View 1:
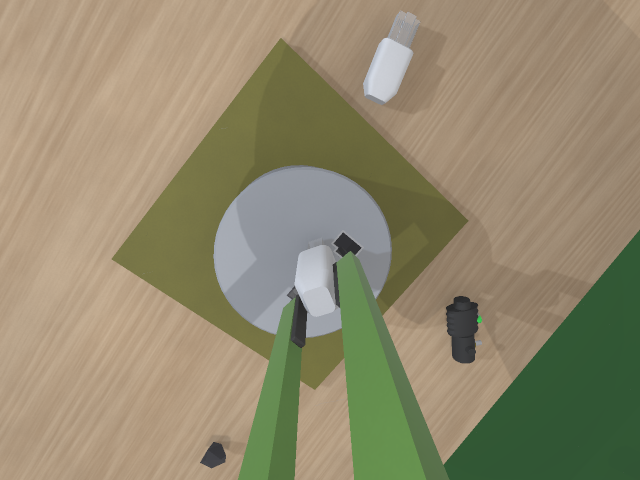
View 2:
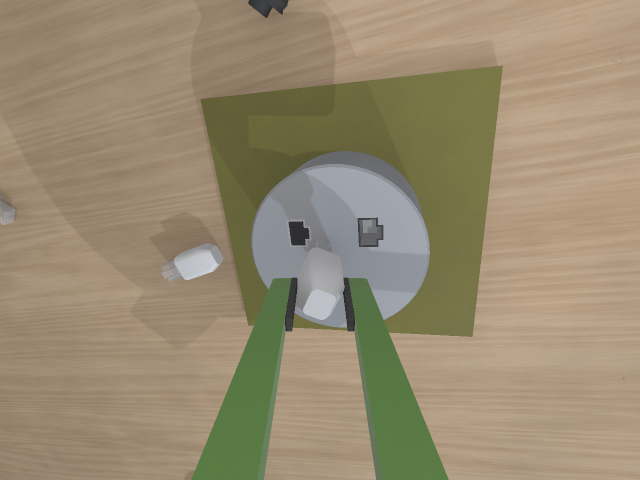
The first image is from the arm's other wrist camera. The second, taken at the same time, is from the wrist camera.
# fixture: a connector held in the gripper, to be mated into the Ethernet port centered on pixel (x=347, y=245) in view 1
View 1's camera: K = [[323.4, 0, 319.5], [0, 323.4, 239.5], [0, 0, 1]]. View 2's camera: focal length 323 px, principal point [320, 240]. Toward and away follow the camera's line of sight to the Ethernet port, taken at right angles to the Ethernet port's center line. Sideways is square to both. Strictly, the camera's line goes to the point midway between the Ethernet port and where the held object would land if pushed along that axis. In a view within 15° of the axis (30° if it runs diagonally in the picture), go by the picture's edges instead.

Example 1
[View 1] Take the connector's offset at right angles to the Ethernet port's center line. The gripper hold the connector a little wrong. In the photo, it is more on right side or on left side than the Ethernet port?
Left side

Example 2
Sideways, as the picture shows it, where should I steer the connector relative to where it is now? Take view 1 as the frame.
Further right

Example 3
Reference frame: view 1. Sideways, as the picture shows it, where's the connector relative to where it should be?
Too far left

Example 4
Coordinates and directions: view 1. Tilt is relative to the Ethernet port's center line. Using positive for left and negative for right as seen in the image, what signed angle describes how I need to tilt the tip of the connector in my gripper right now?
7°

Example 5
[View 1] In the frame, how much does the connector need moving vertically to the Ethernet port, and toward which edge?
1.5 mm, toward the top edge

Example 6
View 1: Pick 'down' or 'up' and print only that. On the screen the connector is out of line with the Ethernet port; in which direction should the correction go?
up

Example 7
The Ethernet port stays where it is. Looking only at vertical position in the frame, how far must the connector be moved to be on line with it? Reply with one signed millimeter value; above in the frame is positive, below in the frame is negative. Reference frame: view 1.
+1.5 mm

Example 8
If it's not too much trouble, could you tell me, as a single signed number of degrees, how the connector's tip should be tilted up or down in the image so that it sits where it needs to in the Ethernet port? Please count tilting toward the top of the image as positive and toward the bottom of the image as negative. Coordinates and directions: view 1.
-8°

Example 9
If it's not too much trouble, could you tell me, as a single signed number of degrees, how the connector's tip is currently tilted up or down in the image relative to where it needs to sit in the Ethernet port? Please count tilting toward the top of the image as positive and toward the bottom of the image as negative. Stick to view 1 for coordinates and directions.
+8°

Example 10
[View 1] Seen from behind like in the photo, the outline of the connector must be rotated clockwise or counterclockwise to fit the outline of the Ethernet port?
counterclockwise
